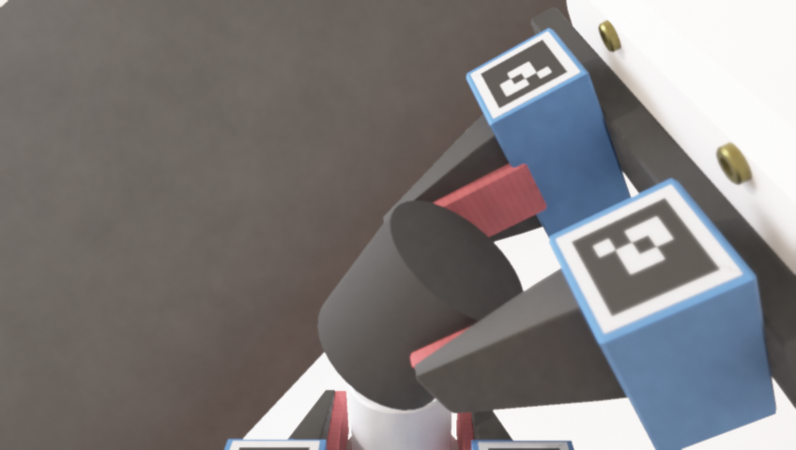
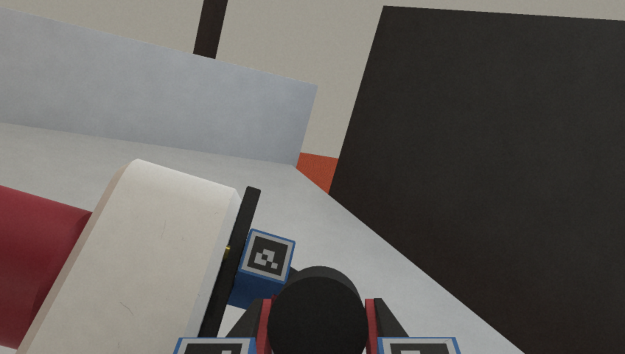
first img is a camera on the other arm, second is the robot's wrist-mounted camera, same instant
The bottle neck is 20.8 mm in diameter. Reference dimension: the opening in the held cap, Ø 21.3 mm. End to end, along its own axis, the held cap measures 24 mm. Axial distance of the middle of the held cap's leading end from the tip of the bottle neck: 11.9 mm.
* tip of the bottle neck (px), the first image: (400, 375)
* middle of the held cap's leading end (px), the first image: (381, 346)
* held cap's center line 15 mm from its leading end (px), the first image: (427, 294)
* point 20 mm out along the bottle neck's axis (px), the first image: (398, 287)
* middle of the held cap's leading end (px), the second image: (319, 308)
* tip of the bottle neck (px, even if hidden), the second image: (327, 334)
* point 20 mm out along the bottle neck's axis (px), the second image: (347, 315)
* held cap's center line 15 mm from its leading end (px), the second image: (318, 319)
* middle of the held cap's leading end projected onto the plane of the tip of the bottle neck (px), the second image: (308, 320)
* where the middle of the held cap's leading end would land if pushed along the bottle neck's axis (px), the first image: (383, 399)

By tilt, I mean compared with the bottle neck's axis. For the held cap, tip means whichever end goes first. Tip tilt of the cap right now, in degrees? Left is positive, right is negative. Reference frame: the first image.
+32°

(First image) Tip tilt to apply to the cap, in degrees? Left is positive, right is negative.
-32°

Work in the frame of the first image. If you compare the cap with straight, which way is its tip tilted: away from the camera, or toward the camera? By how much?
Away from the camera, 13 degrees

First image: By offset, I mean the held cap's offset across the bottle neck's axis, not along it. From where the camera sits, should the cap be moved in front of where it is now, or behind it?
behind

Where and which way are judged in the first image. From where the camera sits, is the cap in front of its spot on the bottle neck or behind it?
in front

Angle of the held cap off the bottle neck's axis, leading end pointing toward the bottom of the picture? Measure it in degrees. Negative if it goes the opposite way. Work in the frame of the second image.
-30

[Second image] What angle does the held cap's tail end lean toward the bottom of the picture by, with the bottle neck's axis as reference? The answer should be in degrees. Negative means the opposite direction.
30
